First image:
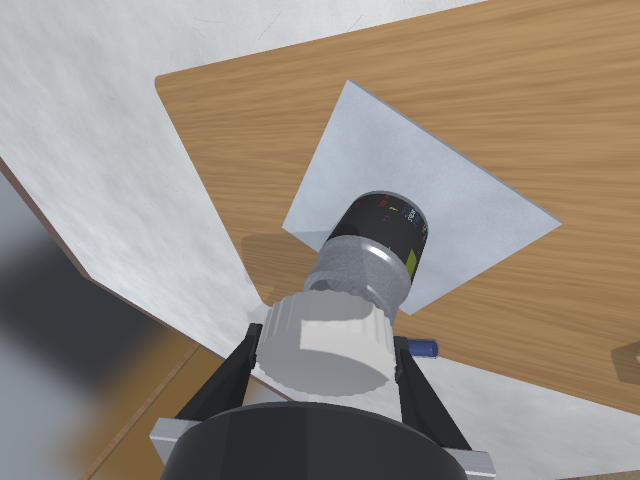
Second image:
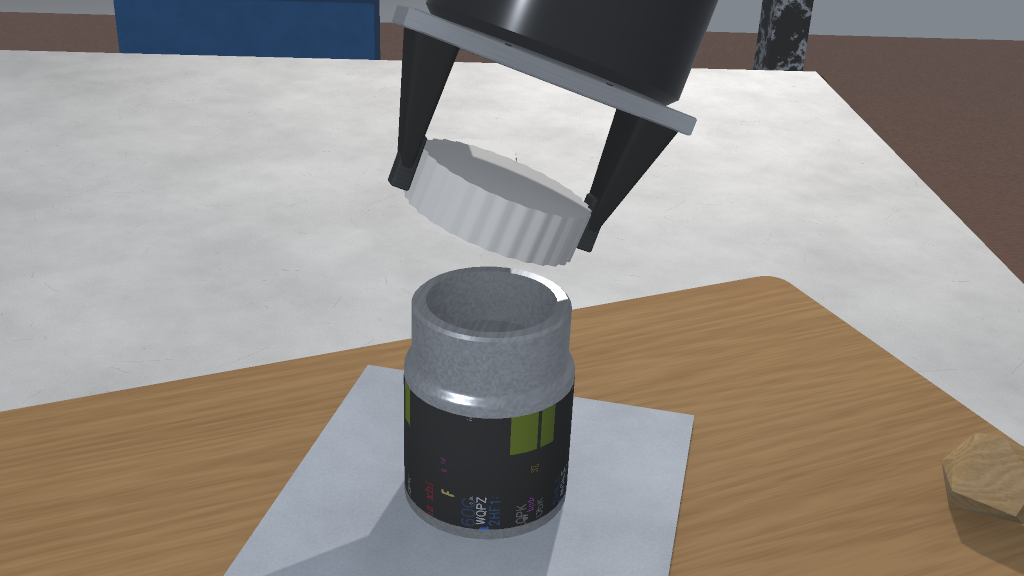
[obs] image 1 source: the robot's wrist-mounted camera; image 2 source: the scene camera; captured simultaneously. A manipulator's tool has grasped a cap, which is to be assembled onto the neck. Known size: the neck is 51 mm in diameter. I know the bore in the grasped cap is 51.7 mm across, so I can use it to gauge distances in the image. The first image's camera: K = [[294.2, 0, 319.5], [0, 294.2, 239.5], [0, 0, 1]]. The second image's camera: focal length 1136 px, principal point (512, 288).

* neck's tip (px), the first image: (344, 307)
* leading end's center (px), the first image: (327, 331)
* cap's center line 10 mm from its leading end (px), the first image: (325, 352)
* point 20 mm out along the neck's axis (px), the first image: (328, 339)
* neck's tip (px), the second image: (491, 300)
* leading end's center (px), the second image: (488, 223)
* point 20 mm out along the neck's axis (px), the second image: (493, 242)
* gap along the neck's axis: 0.0217 m
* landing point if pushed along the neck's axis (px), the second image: (486, 284)
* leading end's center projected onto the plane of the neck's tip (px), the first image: (345, 295)
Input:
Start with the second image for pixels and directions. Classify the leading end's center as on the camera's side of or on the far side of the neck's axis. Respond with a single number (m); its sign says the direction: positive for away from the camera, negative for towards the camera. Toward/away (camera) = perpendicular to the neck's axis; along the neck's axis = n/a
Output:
0.0106
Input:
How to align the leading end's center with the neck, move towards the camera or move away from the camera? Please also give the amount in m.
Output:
0.0106 m towards
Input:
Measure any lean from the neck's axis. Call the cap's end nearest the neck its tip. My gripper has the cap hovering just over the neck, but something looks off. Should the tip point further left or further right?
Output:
Further right.
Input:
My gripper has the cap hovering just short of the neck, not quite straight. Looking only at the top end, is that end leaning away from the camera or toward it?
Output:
Away from the camera.
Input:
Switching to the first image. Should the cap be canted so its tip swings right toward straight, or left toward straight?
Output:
Right
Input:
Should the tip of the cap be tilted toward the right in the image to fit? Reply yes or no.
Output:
yes
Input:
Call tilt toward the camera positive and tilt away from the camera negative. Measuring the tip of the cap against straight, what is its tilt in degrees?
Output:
-8°
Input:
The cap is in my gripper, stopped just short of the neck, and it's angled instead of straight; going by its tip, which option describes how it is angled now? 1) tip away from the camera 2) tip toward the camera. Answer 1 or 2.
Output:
1
